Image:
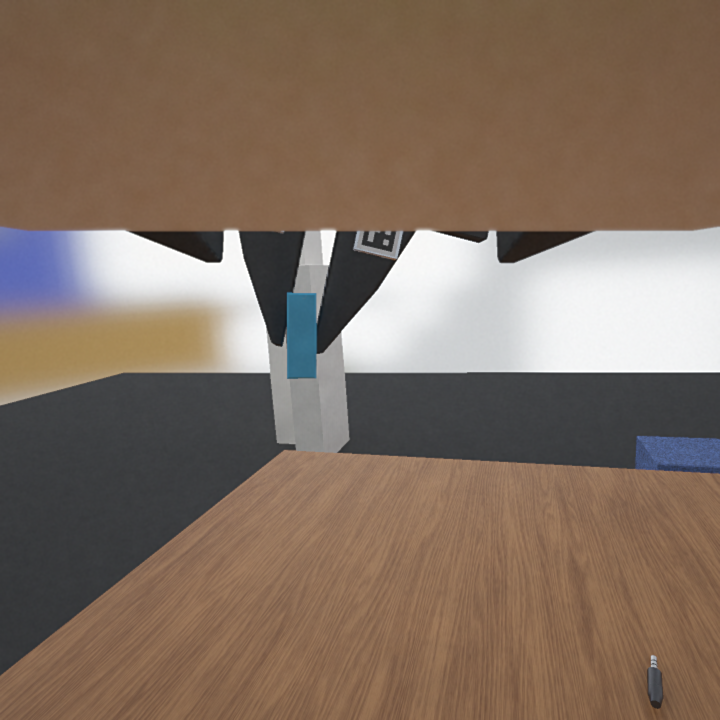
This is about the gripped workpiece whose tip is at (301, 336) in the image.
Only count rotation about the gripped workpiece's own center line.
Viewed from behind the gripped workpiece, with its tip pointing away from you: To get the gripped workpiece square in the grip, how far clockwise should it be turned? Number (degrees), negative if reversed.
-11

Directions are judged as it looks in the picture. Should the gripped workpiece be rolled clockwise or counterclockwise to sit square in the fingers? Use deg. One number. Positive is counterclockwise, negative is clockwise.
-11
